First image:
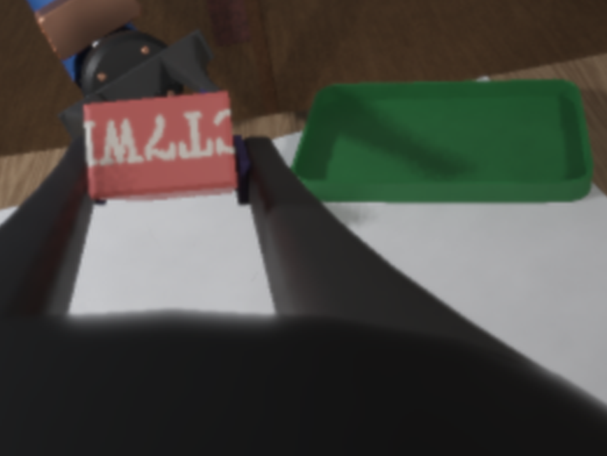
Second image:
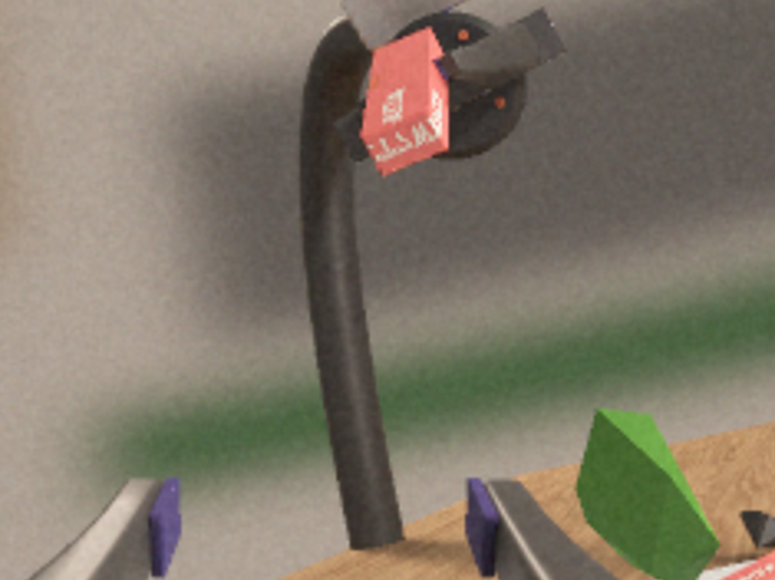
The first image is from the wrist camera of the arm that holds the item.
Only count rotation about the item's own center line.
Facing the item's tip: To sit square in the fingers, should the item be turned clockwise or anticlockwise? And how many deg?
5° anticlockwise

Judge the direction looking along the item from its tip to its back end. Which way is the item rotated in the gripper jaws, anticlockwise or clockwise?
clockwise
